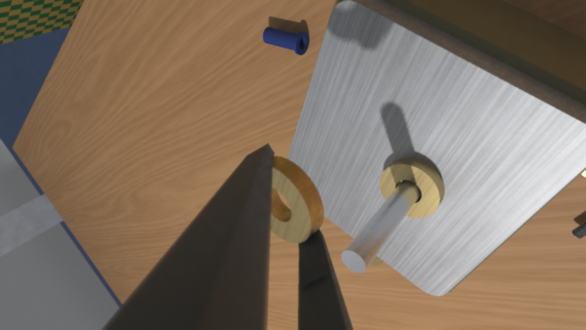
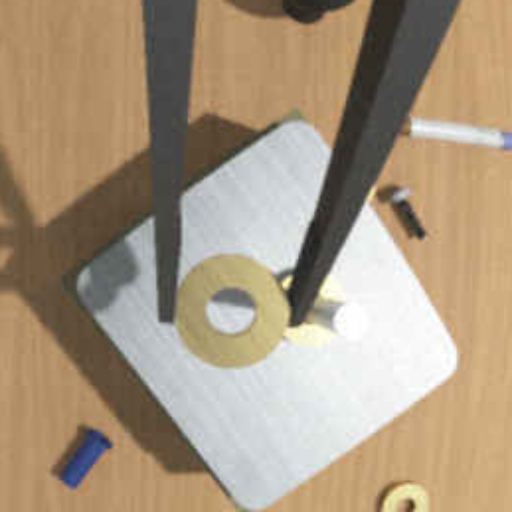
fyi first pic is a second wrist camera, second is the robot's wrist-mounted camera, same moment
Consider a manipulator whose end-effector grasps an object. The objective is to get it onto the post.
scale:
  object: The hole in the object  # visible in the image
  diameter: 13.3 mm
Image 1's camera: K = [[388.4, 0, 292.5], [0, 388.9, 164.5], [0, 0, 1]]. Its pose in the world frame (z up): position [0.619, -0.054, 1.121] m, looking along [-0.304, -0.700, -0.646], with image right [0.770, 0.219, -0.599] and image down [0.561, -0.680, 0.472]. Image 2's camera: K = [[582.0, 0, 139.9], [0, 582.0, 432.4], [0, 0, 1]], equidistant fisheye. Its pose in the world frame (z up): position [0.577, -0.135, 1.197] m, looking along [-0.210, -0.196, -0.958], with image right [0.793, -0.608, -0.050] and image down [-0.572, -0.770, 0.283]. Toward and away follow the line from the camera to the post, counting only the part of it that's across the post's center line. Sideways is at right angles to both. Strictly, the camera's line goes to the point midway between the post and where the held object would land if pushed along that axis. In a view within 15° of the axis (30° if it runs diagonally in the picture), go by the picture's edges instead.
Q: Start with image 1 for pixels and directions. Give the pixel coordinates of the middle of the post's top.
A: (353, 261)
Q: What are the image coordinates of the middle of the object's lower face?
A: (290, 195)
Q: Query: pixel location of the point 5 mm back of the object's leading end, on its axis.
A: (280, 202)
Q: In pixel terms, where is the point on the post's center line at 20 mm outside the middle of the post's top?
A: (325, 297)
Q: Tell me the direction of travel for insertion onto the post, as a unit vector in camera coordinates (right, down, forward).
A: [0.60, -0.47, 0.65]
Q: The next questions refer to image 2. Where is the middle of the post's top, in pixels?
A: (351, 321)
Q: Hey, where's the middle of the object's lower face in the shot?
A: (230, 308)
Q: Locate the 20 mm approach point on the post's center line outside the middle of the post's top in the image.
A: (374, 329)
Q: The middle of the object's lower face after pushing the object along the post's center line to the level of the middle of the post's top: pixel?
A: (225, 305)
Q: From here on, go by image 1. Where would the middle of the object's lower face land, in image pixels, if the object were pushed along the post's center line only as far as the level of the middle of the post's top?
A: (312, 175)
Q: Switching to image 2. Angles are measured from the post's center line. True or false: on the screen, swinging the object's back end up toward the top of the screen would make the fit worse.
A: False
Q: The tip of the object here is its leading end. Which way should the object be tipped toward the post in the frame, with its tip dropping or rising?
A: dropping
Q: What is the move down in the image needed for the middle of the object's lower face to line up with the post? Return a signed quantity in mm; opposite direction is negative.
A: 3
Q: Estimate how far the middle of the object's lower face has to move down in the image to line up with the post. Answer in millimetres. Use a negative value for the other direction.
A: 3
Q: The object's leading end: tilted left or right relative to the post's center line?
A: right
